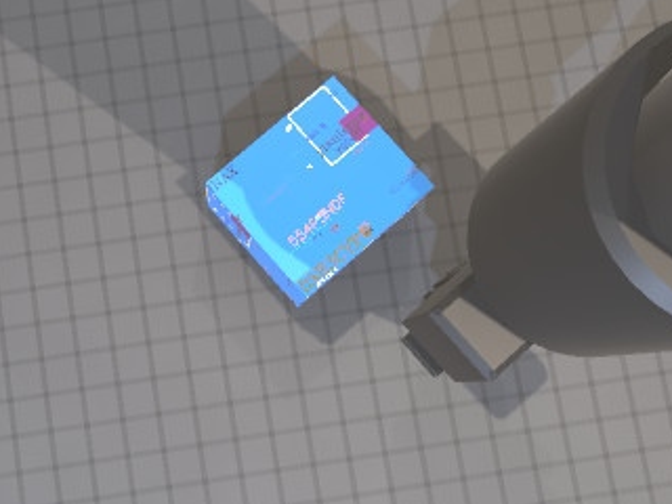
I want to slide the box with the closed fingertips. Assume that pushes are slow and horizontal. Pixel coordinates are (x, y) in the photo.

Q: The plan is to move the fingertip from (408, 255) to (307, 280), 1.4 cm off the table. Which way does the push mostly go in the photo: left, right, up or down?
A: left

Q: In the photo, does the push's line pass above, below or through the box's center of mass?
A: Below it

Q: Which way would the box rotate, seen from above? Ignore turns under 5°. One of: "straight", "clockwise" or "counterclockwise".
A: clockwise
